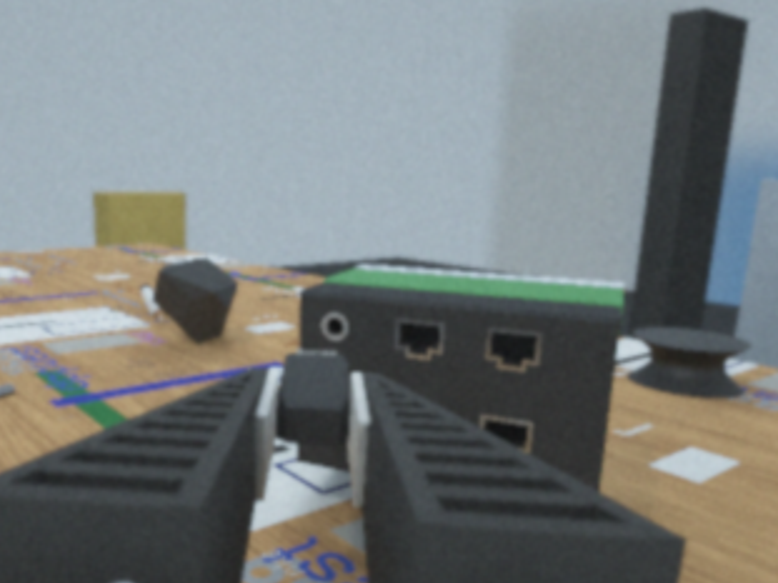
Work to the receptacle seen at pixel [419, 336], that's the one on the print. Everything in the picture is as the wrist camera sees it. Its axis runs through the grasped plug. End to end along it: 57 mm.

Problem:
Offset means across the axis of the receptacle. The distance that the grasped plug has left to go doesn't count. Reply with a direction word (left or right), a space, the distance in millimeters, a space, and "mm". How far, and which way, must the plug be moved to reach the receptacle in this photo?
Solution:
right 27.3 mm

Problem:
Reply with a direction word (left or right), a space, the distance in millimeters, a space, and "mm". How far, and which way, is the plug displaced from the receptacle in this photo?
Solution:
left 27.3 mm

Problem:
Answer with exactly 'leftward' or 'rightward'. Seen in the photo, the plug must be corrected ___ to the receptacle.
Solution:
rightward

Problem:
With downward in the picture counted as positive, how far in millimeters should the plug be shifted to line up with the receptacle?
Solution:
-7.7 mm

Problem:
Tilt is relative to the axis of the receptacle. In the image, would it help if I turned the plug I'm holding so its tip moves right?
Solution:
Yes

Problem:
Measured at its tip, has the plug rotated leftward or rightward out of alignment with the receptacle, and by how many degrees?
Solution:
Leftward, 22°
